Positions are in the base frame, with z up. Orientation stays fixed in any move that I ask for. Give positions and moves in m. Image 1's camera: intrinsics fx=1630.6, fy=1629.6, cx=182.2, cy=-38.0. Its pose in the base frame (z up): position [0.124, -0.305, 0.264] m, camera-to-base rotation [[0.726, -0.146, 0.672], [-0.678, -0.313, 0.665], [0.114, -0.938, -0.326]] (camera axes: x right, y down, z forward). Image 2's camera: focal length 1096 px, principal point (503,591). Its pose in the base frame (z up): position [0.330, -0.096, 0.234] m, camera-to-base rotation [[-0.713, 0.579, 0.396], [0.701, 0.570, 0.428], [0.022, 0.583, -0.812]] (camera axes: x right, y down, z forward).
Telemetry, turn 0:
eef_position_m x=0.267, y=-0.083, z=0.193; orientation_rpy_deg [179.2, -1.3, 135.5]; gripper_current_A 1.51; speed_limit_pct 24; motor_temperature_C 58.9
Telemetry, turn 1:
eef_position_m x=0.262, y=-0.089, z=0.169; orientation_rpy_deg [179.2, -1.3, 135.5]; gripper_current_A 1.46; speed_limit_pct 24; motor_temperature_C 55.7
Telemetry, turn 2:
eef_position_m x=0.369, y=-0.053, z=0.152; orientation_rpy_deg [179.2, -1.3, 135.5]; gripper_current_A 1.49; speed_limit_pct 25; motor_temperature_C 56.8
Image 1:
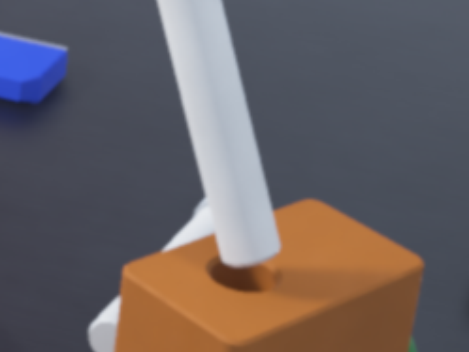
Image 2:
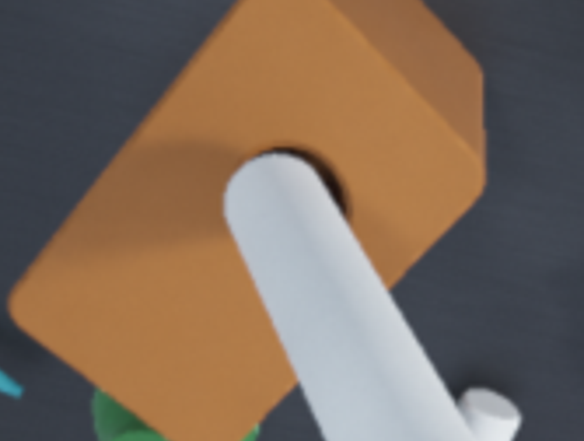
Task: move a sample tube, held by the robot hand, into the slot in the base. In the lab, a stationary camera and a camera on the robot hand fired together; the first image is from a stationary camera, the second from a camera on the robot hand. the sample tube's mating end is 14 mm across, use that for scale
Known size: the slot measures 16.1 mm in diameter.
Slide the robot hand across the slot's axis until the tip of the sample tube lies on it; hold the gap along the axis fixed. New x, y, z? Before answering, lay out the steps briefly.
Now at x=0.369, y=-0.053, z=0.152
Move by x=0.001, y=0.003, z=0.000
x: 0.369 + 0.001 = 0.370
y: -0.053 + 0.003 = -0.050
z: 0.152 + 0.000 = 0.152
Answer: x=0.370, y=-0.050, z=0.152
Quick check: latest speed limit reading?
25%
